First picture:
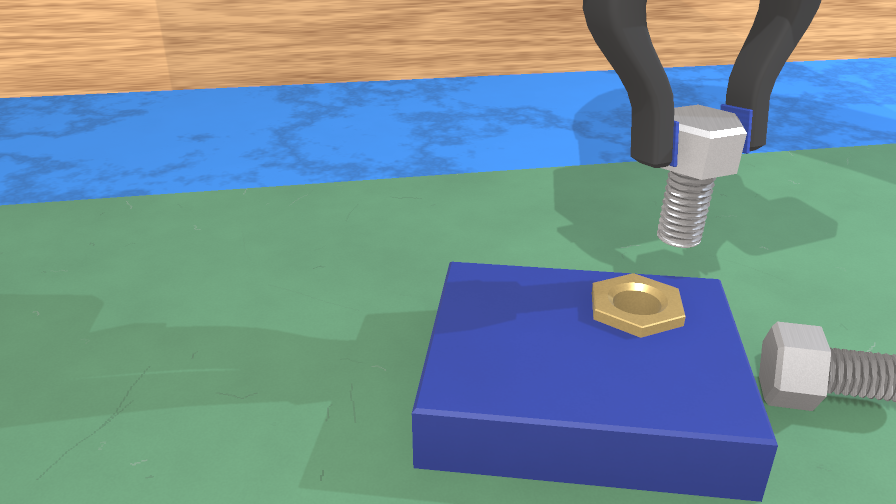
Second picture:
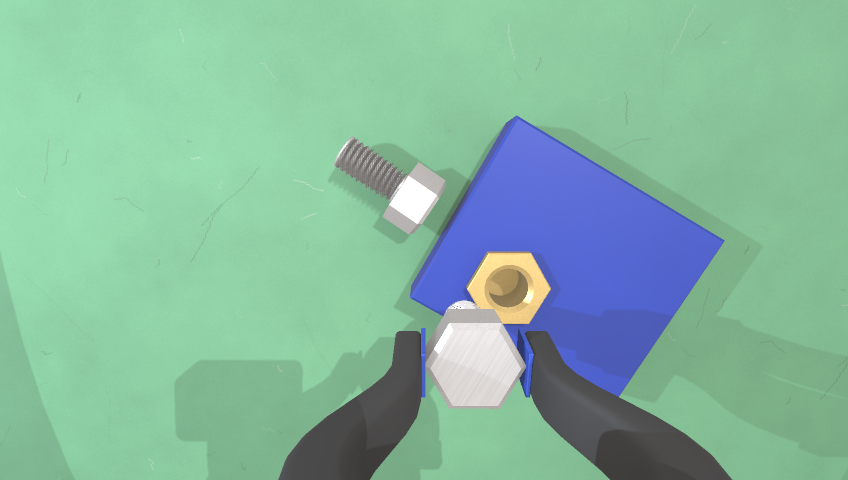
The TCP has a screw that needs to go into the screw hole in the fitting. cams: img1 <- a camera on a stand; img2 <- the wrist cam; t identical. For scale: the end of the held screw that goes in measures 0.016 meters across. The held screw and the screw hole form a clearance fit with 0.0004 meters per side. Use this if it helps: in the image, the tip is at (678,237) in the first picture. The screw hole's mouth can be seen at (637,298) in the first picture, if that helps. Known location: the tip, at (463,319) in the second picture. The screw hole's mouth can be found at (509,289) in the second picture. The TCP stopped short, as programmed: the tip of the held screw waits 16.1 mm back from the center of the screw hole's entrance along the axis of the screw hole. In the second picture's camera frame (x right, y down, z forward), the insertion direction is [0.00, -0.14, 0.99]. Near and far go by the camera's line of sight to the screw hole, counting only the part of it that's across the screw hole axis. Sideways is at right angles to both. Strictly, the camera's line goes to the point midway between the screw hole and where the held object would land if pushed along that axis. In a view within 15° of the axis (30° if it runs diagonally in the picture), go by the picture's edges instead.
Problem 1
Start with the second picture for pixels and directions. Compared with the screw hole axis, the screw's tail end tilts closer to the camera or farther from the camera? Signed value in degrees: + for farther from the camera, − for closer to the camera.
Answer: -2
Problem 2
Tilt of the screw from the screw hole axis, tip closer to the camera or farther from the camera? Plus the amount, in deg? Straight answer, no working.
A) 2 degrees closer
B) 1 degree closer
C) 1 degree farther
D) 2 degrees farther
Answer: D
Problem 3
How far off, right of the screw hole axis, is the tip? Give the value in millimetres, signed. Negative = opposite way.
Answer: -22
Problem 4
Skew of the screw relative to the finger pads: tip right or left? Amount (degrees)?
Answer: right, 1 degree
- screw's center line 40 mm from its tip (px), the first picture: (701,132)
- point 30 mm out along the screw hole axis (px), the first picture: (648,222)
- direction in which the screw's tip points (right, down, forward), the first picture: [-0.03, 0.86, 0.51]
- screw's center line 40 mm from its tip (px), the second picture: (473,361)
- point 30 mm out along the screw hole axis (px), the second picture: (526,311)
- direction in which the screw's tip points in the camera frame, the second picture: [0.02, -0.11, 0.99]
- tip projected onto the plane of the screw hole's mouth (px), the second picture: (460,307)
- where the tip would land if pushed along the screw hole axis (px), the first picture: (671,276)
